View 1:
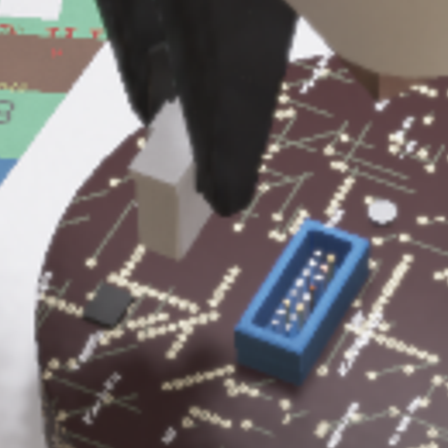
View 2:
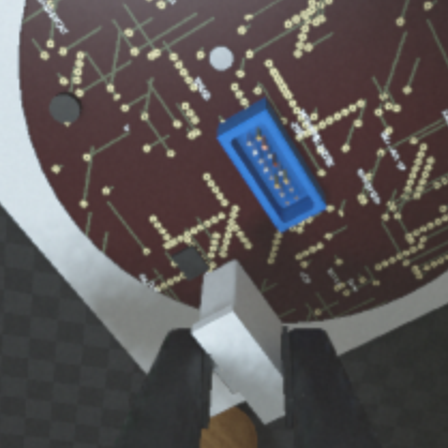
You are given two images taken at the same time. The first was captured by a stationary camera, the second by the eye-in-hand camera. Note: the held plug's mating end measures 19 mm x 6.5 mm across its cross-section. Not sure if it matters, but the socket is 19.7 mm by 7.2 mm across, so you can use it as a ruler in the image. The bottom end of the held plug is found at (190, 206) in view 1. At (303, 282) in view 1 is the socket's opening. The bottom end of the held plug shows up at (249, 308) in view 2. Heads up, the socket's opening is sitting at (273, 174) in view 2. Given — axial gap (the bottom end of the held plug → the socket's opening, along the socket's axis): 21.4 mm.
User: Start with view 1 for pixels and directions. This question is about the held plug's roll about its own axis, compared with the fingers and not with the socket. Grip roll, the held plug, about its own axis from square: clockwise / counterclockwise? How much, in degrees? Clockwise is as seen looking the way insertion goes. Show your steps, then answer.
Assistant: Across its leading end, its midline runs from (169, 199) to (212, 214)
Square in the fingers, that would run from (178, 191) to (203, 221)
So it's rolled about 32° counterclockwise
=> 32° counterclockwise
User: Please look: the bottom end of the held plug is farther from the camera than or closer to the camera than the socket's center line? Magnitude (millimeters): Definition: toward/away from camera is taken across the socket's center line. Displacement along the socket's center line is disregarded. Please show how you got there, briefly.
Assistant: View 1: leading end at (190, 206), socket at (303, 282)
View 2: leading end at (249, 308), socket at (273, 174)
Let g be the gap along the axis, d the offset away from view 1's camera, and s the offset to the right in view 1
s ≈ -15.4 mm
In view 1 it looks 10.5 mm out along the axis: 0.64 g + 0.76 d + 0.02 s = 10.5
In view 2 it looks 22.1 mm out along the axis: 0.4 g - 0.53 d - 0.74 s = 22.1
Solving: g = 21.6 mm, d = -3.9 mm
=> 3.9 mm closer
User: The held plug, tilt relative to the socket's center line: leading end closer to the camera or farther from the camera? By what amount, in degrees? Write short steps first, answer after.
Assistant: If it were straight, the held plug would be seen about 41° from end-on
It's seen about 41° from end-on
Its rear end leans 41 - 41 = 0°
=> 0°
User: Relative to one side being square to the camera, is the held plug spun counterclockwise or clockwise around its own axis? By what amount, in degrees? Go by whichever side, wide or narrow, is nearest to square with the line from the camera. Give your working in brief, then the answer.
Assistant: Across its leading end, its midline runs from (169, 199) to (212, 214)
Square to the camera, that would run from (167, 207) to (214, 205)
So it's rolled about 29° clockwise
=> 29° clockwise
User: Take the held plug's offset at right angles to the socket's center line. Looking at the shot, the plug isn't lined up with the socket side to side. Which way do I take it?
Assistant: Right
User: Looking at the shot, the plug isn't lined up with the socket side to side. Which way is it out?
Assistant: Left
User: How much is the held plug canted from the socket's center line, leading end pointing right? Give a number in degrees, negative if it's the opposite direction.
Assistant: 0
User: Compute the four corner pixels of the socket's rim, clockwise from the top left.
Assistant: (310, 226), (355, 243), (295, 340), (249, 323)
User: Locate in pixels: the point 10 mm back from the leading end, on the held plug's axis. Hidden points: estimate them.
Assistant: (188, 157)
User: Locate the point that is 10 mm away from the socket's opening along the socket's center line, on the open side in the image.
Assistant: (302, 236)
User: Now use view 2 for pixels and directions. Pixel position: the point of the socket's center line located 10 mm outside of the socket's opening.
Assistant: (275, 198)
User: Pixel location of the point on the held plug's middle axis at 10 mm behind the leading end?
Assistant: (249, 344)
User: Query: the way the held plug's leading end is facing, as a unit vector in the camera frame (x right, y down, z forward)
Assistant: [-0.04, -0.47, 0.88]
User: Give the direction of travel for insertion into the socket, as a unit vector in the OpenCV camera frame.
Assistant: [-0.04, -0.47, 0.88]
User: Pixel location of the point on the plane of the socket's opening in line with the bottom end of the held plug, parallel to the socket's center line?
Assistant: (249, 246)
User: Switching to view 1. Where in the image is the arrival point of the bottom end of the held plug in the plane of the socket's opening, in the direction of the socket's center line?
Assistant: (195, 307)
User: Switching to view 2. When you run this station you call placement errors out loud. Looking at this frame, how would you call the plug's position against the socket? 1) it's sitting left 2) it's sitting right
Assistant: 1
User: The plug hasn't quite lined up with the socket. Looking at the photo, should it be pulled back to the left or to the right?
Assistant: It should be pulled back to the right.
